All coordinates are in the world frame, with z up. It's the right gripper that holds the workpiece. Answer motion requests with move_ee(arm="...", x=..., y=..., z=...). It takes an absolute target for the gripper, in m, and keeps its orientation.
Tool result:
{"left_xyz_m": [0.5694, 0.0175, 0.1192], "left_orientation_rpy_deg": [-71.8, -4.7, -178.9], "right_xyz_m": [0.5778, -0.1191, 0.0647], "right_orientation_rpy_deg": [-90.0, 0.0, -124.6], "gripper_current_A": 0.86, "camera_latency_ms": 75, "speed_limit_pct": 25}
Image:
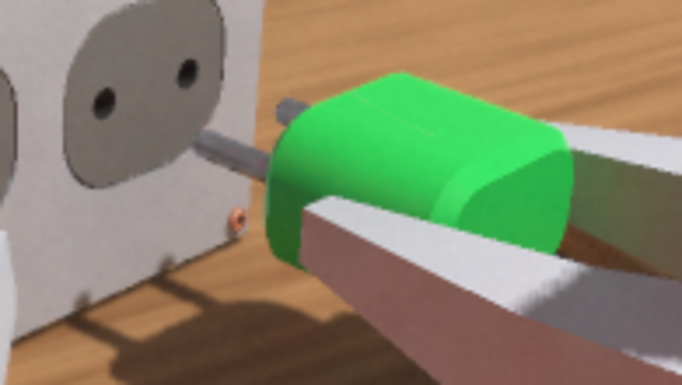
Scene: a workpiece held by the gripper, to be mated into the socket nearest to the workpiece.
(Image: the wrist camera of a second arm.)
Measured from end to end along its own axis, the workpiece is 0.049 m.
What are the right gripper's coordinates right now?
[0.5778, -0.1191, 0.0647]
